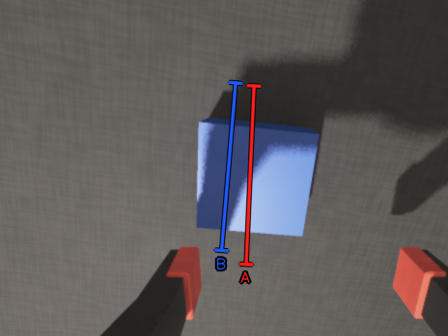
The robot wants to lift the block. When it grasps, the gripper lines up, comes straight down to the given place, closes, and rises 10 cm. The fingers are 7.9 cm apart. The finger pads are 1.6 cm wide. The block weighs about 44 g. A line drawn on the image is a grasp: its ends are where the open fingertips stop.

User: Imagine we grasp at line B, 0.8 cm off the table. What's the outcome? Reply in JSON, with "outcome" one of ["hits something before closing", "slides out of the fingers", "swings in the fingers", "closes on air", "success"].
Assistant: {"outcome": "success"}
